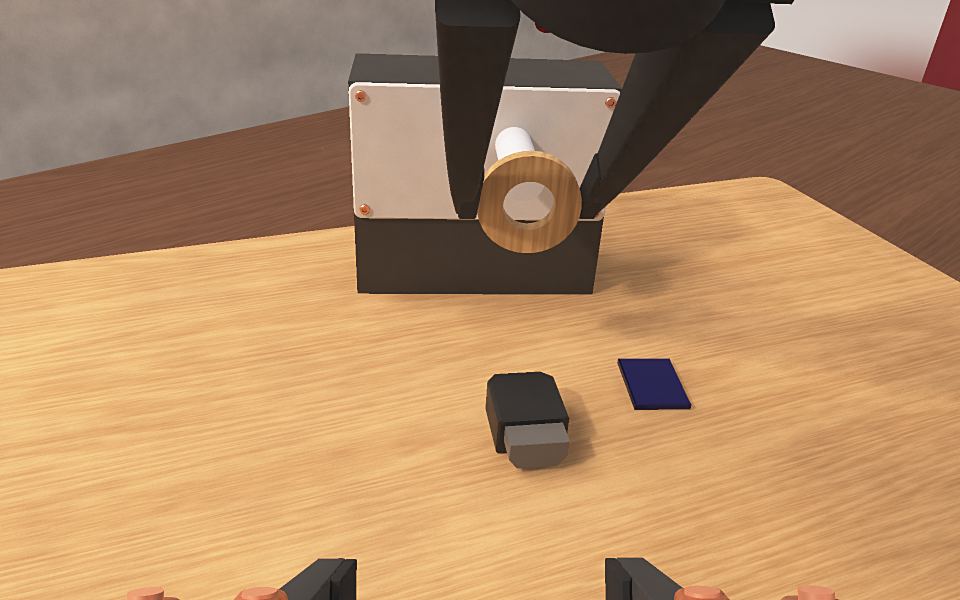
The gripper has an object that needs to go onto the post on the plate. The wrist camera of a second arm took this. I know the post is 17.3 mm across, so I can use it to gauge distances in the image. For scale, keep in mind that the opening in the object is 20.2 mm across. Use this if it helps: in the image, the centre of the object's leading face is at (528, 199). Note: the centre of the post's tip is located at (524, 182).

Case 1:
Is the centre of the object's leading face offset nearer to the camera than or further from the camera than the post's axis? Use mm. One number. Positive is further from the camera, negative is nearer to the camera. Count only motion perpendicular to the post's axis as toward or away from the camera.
-4
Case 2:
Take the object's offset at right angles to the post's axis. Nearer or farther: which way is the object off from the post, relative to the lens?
Nearer
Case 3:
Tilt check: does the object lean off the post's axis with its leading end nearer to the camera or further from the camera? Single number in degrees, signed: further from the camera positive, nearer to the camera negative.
2
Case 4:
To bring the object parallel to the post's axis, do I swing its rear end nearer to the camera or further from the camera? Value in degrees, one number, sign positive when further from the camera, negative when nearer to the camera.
2
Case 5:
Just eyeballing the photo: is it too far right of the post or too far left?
It's too far left.
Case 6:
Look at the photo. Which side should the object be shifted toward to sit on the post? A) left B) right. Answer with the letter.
B
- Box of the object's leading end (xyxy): [476, 150, 579, 245]
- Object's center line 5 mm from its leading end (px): (529, 205)
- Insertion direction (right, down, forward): [-0.07, -0.53, 0.85]
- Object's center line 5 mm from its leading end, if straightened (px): (529, 205)
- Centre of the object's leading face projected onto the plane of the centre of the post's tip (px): (520, 173)
